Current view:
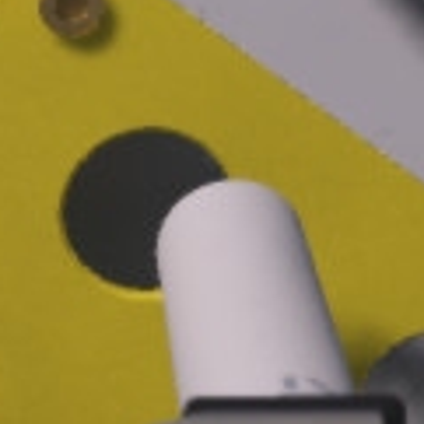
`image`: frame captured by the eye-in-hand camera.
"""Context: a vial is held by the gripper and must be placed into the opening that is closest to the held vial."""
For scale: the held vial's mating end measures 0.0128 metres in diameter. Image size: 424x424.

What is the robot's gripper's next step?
Tilt the vial's back end 7° to the near side, pivoting on its tip. Shift the vial 6.3 mm left. Then slide it straight in.
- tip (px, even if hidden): (230, 244)
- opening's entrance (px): (150, 214)
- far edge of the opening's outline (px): (169, 292)
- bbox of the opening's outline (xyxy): [63, 131, 235, 295]
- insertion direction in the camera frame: [-0.22, -0.17, 0.96]
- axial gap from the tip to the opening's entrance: 14.4 mm
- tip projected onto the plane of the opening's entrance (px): (216, 200)
